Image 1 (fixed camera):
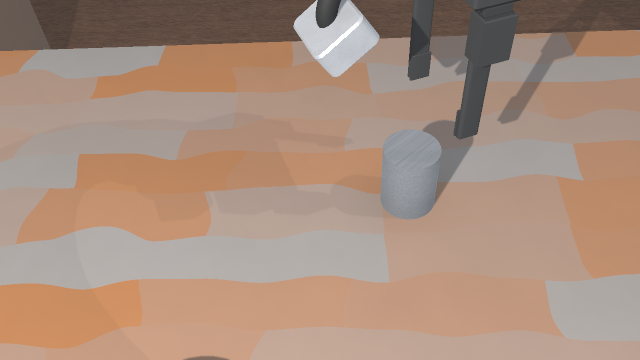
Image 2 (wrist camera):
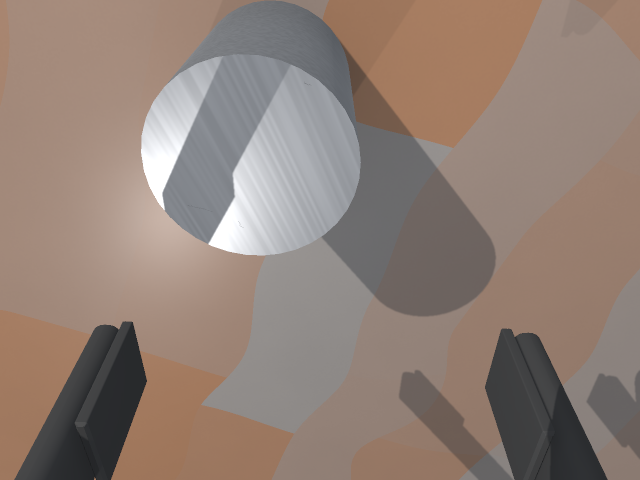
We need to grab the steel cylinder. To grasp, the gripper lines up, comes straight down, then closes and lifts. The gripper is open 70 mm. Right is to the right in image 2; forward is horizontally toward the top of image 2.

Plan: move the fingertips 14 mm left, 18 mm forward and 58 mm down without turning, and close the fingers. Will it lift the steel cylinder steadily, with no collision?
Yes
